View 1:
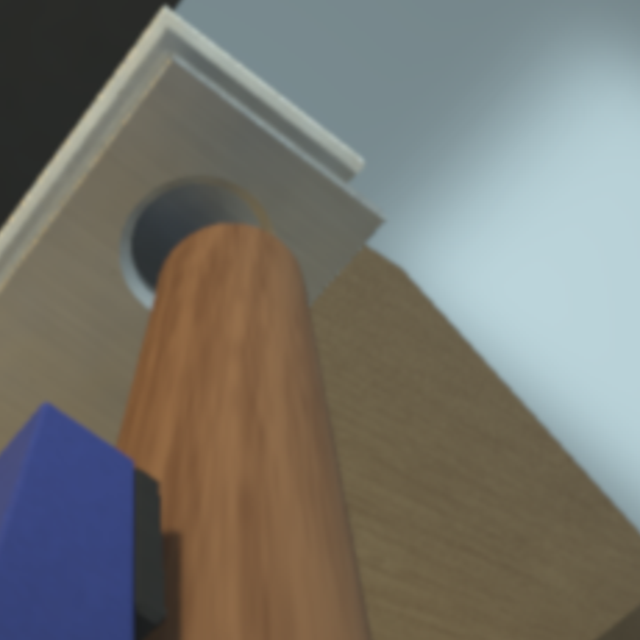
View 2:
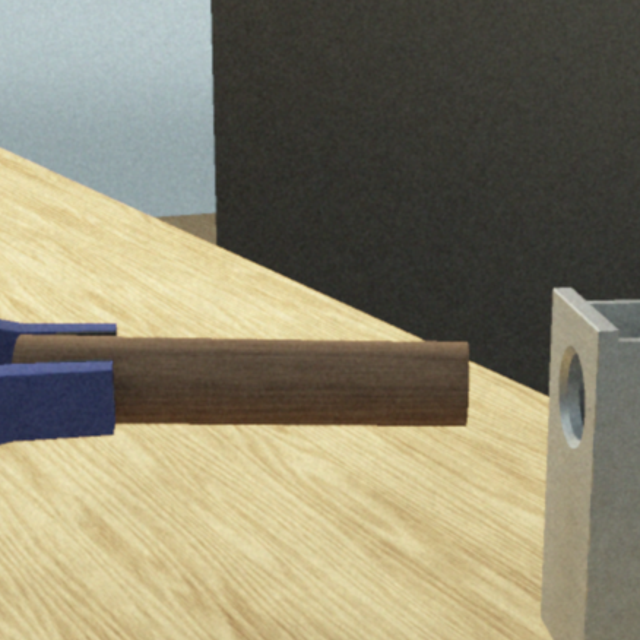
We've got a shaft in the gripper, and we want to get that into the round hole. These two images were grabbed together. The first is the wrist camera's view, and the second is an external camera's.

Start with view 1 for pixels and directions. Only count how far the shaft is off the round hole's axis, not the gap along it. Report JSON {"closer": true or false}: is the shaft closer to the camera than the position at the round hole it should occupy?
{"closer": true}
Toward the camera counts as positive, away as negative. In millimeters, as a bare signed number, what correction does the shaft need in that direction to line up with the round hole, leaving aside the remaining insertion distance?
-2.7
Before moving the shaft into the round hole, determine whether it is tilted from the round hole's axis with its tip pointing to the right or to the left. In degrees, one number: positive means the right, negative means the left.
4
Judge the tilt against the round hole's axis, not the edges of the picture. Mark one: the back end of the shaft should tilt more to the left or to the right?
right
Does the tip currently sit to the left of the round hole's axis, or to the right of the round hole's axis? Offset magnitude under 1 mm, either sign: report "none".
Right
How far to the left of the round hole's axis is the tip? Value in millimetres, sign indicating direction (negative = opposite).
-4.2
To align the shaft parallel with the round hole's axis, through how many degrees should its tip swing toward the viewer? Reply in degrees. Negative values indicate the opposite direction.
6
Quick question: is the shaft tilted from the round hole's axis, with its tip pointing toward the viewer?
No
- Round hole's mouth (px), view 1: [196, 251]
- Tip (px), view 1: [230, 295]
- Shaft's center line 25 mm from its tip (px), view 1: [228, 350]
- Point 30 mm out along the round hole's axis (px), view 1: [206, 316]
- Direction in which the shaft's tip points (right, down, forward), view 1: [0.15, -0.36, 0.92]
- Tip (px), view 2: [466, 384]
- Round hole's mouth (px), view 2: [571, 397]
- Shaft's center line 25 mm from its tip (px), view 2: [372, 383]
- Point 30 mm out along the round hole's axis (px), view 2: [464, 401]
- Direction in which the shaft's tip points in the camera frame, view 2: [0.99, 0.01, 0.15]
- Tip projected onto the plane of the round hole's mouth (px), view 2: [573, 380]
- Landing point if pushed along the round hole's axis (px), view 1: [217, 233]
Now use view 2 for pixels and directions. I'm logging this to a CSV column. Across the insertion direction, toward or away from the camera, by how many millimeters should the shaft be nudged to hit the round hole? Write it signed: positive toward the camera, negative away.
-2.2
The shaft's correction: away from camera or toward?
Away from the camera.
